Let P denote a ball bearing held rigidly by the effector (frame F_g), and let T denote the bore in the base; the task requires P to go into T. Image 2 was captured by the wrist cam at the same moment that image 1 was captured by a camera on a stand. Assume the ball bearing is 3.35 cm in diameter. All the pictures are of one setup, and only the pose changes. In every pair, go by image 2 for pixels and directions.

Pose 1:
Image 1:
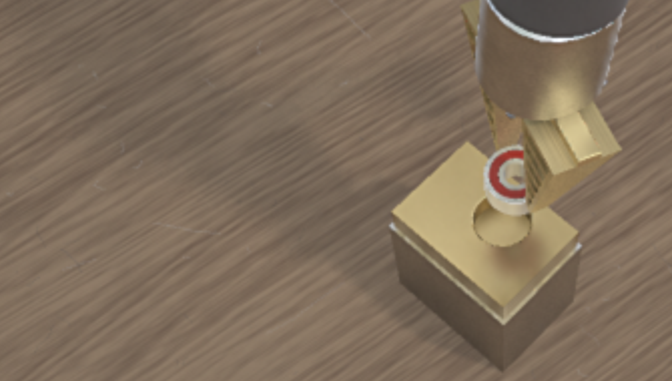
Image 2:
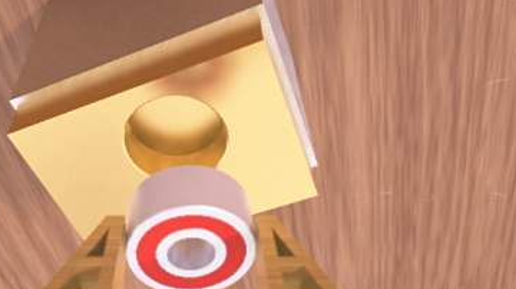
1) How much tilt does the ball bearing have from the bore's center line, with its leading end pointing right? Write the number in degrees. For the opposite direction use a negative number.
-2
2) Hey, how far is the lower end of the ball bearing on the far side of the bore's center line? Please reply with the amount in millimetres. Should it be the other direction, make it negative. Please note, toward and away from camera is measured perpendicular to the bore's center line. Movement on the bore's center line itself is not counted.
-6.0
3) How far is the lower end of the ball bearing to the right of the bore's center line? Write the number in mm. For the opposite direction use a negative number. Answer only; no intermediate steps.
4.2
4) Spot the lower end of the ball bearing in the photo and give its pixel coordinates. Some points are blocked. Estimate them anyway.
(188, 212)
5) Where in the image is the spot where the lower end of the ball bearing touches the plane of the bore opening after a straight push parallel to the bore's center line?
(189, 127)
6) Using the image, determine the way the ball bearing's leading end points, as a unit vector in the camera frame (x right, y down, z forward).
[-0.04, -0.72, 0.69]
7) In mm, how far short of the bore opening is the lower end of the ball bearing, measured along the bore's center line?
41.4 mm

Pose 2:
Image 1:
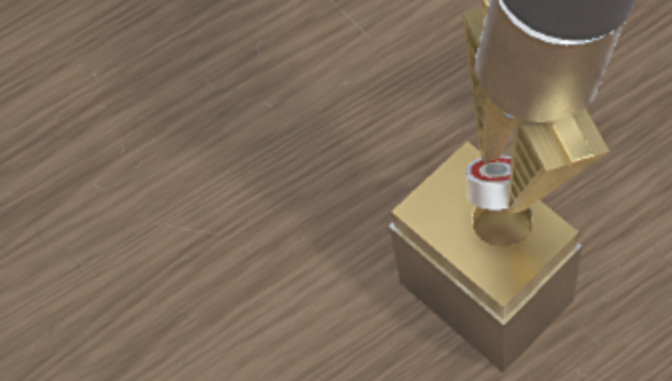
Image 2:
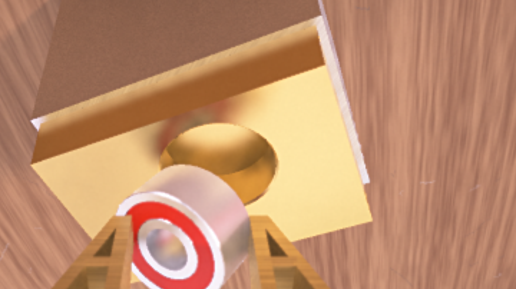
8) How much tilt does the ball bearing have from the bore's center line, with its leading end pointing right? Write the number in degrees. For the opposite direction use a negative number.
31
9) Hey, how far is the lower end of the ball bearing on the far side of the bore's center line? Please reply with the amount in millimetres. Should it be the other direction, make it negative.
0.2
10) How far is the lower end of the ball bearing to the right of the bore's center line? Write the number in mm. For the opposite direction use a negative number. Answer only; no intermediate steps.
-6.3
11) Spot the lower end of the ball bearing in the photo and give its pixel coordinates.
(197, 220)
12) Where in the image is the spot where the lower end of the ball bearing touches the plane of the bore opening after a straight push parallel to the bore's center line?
(196, 171)
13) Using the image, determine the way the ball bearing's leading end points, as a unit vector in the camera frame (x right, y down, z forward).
[0.52, -0.51, 0.69]
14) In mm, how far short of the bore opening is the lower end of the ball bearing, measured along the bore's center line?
19.3 mm

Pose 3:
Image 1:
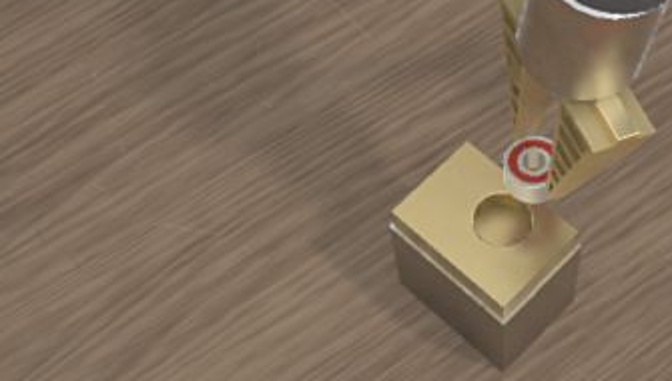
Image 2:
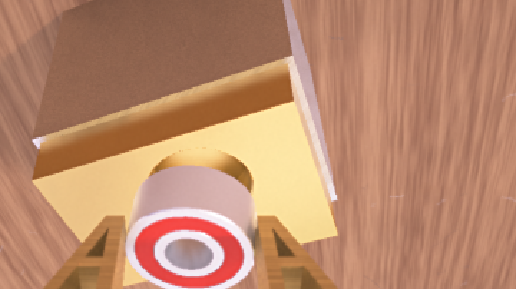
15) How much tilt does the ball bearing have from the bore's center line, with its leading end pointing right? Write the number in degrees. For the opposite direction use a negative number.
6
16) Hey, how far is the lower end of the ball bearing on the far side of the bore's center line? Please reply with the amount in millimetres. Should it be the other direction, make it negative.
-20.3
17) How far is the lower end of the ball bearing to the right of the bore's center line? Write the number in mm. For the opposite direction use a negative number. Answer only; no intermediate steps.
-1.7
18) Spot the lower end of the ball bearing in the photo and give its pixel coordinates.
(194, 211)
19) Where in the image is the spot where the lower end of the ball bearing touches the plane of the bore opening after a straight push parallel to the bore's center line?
(194, 141)
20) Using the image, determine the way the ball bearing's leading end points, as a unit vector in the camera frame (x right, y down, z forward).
[0.10, -0.75, 0.65]
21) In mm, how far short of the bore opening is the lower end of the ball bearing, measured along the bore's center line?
29.1 mm

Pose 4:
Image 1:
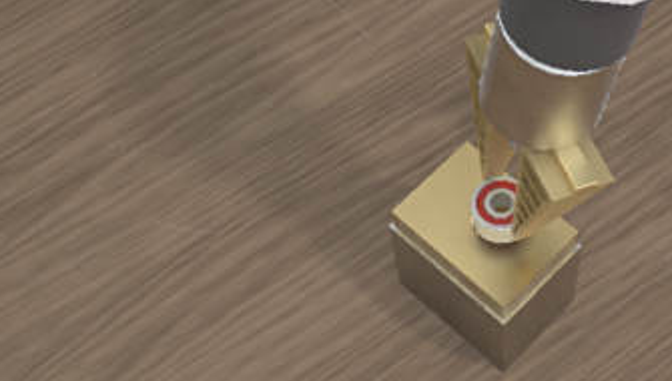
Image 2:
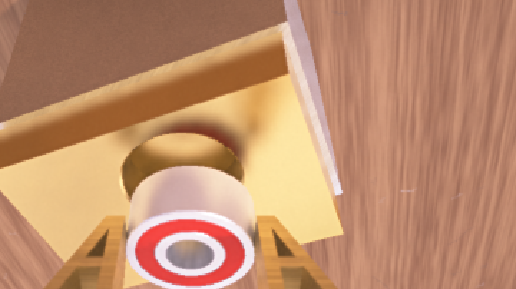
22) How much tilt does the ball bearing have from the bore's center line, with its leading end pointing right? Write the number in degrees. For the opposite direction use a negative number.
2
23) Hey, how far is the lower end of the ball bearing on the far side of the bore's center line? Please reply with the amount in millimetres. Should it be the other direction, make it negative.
1.4
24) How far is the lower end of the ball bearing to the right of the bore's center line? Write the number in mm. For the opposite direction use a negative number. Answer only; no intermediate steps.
2.9
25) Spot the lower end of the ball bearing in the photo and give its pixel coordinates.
(192, 210)
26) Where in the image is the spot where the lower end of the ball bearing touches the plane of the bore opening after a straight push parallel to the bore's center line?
(192, 185)
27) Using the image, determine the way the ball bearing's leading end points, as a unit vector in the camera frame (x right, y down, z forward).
[0.04, -0.78, 0.63]
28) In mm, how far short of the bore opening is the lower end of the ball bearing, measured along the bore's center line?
9.7 mm

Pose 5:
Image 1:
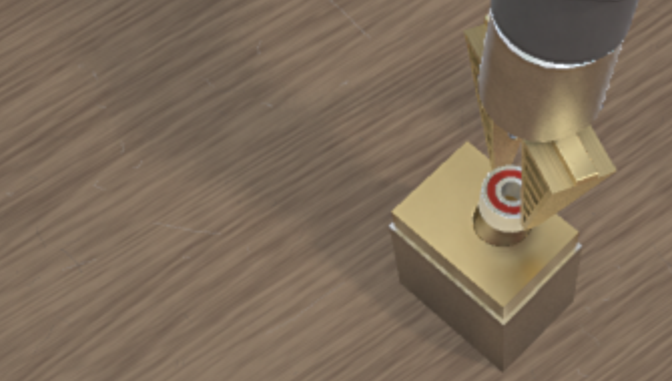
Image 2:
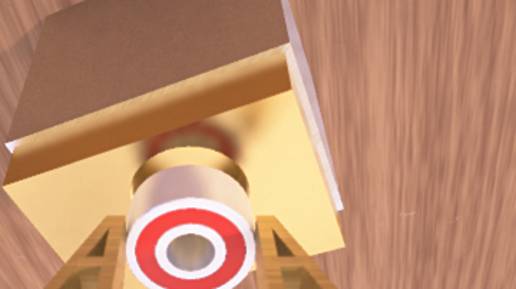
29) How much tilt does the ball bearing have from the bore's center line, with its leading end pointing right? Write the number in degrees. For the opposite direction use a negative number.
0
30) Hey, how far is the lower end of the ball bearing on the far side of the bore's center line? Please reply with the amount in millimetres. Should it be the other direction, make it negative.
-3.8
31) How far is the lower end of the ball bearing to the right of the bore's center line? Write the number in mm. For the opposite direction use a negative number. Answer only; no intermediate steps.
0.1
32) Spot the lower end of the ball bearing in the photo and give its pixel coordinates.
(190, 216)
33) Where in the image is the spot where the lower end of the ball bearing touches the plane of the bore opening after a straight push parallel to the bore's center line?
(190, 184)
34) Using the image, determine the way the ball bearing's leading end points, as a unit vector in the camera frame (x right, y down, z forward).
[-0.01, -0.63, 0.78]
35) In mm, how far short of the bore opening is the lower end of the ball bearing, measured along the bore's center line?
13.4 mm

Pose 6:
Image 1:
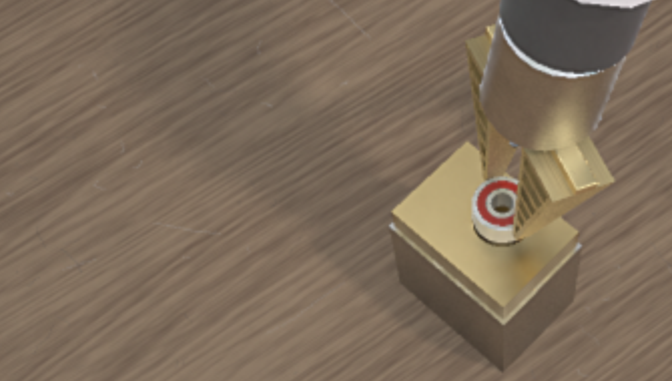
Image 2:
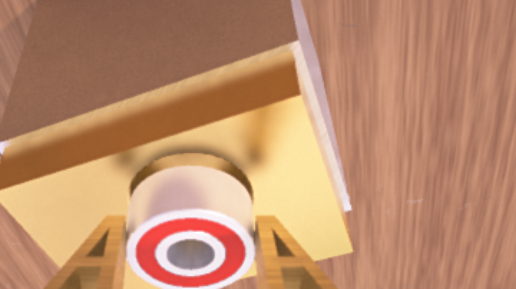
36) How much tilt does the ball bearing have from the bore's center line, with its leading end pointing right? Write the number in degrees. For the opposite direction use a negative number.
0
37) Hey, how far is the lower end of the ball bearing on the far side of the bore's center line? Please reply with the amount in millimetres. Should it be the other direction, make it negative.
0.0
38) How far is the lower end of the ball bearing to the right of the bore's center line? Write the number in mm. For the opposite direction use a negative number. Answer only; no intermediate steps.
0.0
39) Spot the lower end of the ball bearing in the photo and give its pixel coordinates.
(190, 210)
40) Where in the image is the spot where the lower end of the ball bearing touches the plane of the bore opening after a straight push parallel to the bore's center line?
(190, 200)
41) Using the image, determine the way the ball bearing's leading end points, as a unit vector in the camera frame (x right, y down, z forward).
[0.00, -0.76, 0.65]
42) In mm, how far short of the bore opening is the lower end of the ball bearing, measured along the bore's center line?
4.0 mm
